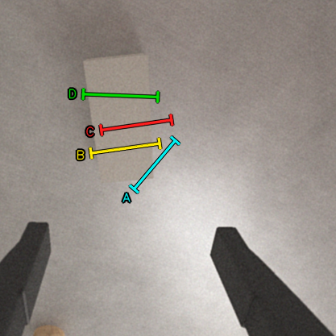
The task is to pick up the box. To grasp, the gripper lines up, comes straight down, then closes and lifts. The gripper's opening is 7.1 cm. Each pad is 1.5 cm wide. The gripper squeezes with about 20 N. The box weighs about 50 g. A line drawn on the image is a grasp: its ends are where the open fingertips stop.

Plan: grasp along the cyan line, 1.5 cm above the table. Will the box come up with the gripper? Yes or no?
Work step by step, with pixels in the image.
Open fingertips: [134, 189] and [175, 140]
Way in: clear.
The fingers overlap it by 1.6 cm from their tips.
They only catch its edge, so the first finger pushes it aside.
Answer: No
